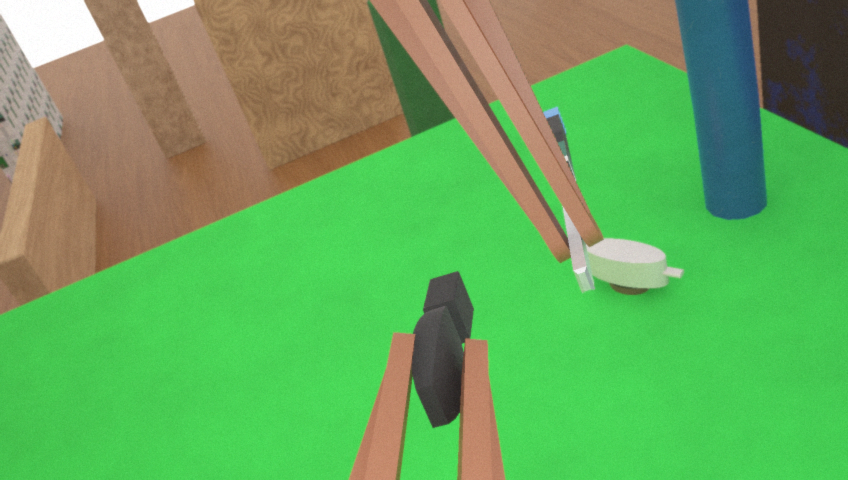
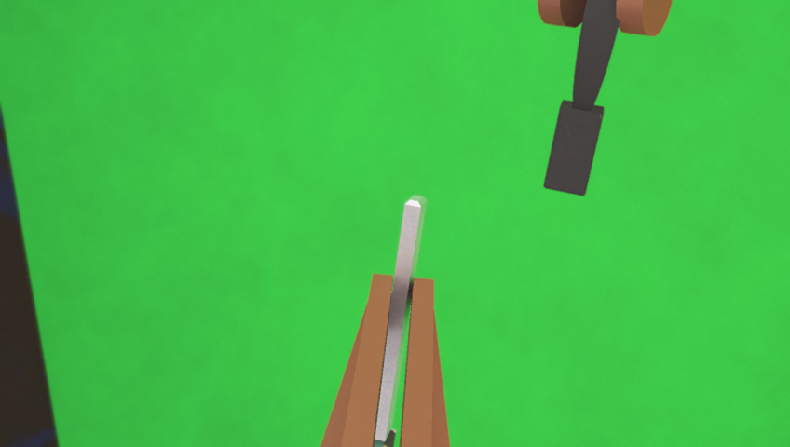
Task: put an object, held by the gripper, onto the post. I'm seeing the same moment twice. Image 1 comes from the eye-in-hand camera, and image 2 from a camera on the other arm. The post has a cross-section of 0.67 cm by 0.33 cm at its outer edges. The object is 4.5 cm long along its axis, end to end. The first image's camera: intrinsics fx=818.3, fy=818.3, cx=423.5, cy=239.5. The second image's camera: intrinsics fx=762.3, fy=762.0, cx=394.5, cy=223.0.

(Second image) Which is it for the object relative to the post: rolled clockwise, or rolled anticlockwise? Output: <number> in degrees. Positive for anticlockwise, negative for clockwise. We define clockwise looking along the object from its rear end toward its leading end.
-2
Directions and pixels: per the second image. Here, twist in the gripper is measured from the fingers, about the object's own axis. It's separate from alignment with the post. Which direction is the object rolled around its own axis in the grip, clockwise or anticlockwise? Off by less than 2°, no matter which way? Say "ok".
Anticlockwise
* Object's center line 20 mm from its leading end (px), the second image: (589, 74)
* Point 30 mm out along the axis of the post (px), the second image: (438, 51)
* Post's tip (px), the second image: (416, 198)
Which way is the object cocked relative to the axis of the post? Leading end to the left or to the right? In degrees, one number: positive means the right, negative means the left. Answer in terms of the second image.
-1
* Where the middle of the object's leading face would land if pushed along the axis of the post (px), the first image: (454, 273)
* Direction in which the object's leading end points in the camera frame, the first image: [0.11, -0.40, 0.91]
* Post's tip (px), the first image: (584, 281)
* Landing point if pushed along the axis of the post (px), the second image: (553, 241)
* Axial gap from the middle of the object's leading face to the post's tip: 11 mm
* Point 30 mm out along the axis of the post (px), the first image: (597, 349)
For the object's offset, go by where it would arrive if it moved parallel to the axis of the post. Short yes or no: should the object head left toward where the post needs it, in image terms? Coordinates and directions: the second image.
Yes
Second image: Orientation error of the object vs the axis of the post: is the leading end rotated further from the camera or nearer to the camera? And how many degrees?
2° further
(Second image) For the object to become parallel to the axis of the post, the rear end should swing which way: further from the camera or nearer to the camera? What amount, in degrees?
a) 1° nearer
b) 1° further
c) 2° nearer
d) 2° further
d
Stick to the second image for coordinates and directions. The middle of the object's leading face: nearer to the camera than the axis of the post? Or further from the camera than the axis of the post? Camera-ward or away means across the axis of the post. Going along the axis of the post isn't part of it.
Nearer
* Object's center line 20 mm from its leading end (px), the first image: (444, 338)
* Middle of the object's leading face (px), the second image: (565, 185)
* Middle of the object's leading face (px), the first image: (452, 294)
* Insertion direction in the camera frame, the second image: [-0.14, 0.95, 0.27]
